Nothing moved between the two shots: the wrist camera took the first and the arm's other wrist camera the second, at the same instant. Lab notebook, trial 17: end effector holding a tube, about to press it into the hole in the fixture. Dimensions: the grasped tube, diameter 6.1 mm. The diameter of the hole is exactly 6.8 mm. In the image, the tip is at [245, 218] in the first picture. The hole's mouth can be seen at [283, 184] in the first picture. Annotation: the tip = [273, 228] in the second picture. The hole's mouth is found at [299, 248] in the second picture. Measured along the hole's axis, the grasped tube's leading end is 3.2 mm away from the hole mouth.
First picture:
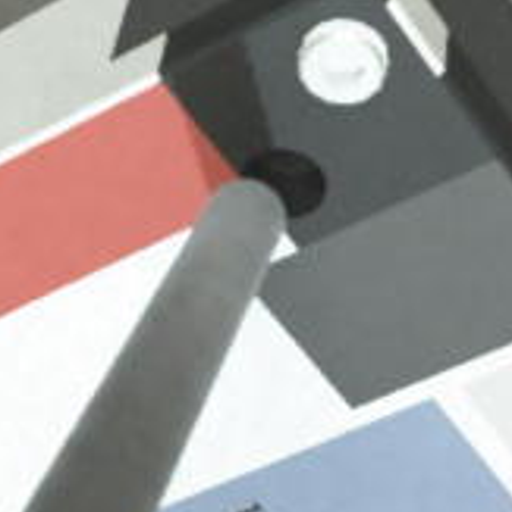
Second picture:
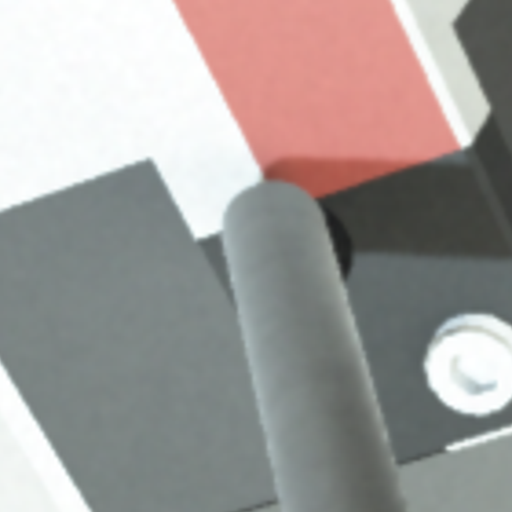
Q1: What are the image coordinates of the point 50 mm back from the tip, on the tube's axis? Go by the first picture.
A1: [116, 464]

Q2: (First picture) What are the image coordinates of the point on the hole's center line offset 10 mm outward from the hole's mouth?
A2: [268, 266]

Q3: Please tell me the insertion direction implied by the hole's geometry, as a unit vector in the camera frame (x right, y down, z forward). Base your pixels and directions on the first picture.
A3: [0.09, -0.66, 0.75]

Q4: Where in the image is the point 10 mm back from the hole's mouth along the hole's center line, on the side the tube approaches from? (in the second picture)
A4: [252, 317]

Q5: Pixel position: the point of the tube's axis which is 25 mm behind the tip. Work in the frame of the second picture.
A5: [326, 438]

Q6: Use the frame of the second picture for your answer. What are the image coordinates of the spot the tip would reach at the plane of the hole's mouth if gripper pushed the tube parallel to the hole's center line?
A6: [288, 207]

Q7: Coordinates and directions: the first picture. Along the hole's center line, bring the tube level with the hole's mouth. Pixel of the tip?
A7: [250, 192]

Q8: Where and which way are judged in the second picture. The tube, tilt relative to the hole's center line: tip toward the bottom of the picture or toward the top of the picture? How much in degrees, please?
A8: Up, 4 degrees

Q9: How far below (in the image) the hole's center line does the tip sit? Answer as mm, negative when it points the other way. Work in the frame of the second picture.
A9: -3

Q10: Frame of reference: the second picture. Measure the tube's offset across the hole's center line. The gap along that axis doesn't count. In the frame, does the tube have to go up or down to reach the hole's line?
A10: It has to go down in the frame.

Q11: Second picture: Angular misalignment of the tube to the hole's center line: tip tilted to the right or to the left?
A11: Left

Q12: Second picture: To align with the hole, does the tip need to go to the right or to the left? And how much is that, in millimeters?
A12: 0 mm

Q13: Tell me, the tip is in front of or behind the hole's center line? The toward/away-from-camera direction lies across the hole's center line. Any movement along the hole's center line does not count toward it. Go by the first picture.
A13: Behind

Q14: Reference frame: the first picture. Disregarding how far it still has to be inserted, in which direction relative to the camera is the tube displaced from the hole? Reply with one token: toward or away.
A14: away

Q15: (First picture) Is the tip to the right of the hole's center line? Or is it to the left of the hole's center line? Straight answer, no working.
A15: Left

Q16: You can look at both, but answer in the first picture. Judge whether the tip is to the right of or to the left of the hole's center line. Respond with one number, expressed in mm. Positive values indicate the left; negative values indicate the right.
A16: +2

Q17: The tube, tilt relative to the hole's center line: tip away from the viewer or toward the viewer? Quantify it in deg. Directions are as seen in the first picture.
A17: Away, 22 degrees

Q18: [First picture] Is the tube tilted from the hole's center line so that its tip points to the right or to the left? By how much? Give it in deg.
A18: Right, 5 degrees
